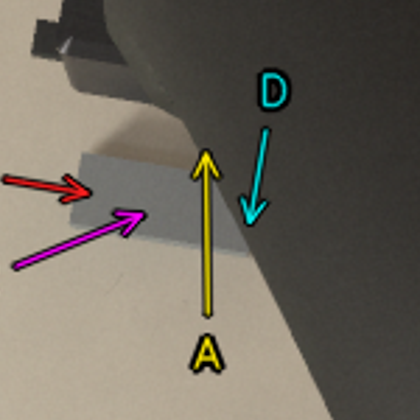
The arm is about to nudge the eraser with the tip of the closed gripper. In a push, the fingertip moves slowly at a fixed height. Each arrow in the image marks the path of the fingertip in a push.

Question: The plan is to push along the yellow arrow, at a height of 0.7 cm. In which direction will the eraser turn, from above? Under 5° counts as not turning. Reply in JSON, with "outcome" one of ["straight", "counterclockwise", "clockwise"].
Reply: {"outcome": "counterclockwise"}
